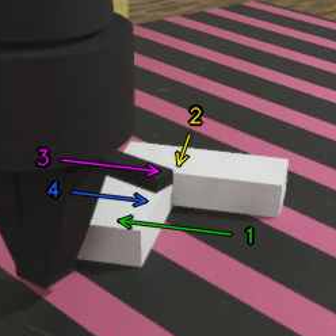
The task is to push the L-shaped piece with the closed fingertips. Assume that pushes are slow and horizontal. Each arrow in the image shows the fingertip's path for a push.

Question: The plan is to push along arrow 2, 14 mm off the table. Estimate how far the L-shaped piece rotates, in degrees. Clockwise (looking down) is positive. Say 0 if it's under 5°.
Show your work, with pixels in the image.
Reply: The push goes from (189, 134) to (178, 164).
In the image, it goes mostly down.
The center of mass is at (173, 191). Projected to the push's height, it's at (174, 182).
The push's line passes through the center of mass.
Pushing down, through the center of mass, slides it with almost no turn.
Answer: 0
